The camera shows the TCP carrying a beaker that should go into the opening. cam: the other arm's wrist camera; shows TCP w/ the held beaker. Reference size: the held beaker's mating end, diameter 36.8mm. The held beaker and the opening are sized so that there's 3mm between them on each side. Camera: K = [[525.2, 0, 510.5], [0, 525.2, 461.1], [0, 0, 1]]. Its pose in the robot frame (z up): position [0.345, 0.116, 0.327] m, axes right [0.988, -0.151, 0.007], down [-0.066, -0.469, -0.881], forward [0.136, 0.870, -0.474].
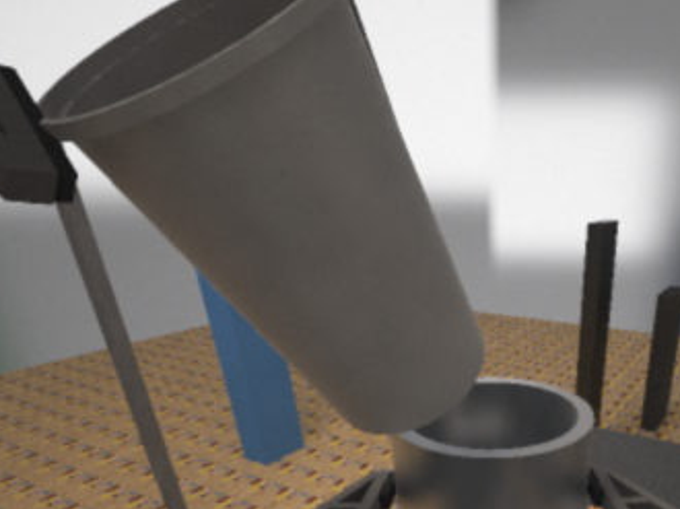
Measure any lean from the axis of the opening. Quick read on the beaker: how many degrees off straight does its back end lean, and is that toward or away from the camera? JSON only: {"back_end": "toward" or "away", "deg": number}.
{"back_end": "toward", "deg": 27}
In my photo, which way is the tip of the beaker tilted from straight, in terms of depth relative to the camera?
Away from the camera
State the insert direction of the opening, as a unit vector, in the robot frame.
[-0.01, 0.00, -1.00]
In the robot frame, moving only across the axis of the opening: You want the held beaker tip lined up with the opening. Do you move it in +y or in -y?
+y
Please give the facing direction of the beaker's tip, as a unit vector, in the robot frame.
[0.35, 0.41, -0.84]
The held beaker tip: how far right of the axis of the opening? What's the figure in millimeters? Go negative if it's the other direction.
-19
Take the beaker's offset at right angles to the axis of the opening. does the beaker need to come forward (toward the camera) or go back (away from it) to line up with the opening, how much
back, 4 mm
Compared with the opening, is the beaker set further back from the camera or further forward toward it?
Further forward
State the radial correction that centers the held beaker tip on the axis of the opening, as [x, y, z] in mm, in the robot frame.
[19.4, 2.8, -0.2]
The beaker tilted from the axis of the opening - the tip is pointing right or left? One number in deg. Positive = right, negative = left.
20
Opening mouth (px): [492, 410]
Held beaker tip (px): [408, 368]
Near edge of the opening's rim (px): [500, 449]
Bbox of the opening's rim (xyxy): [404, 381, 577, 449]
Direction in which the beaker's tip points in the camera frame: [0.28, 0.53, 0.80]
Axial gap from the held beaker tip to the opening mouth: 12 mm
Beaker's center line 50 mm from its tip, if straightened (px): [387, 102]
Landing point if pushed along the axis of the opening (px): [412, 418]
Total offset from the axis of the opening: 20 mm
